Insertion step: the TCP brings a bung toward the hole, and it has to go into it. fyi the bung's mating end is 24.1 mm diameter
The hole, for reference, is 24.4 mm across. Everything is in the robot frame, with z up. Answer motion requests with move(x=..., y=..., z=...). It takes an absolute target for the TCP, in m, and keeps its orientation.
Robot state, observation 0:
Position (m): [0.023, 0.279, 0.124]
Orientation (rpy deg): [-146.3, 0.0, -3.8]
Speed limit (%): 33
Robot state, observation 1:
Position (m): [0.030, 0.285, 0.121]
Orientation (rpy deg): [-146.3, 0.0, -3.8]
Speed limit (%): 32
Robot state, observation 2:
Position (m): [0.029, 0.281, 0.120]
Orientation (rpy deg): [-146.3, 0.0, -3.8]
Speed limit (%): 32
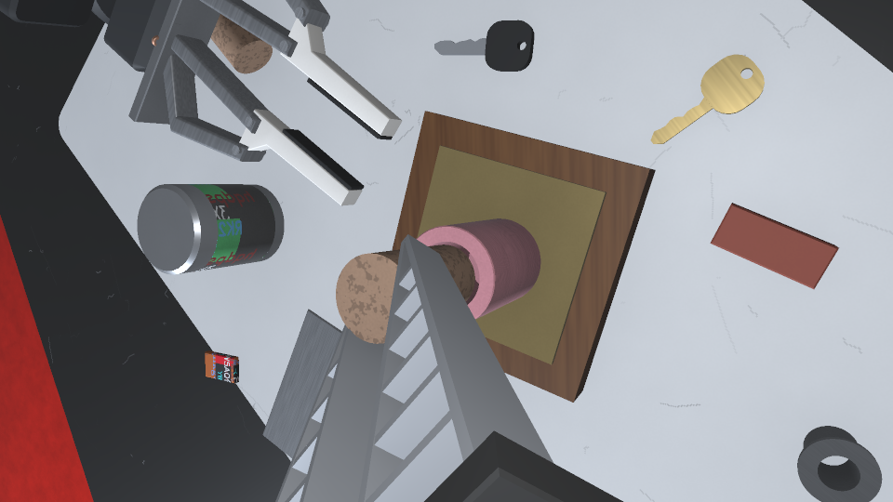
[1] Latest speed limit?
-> 32%

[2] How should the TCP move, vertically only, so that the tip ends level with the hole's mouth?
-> move(x=0.029, y=0.281, z=0.119)

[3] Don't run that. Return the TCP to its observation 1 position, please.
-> move(x=0.030, y=0.285, z=0.121)

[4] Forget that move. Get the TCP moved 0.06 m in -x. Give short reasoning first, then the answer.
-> Now at [0.029, 0.281, 0.120]
Move by [-0.060, 0.000, 0.000]
x: 0.029 - 0.060 = -0.031
y: 0.281 + 0.000 = 0.281
z: 0.120 + 0.000 = 0.120
Answer: move(x=-0.031, y=0.281, z=0.120)
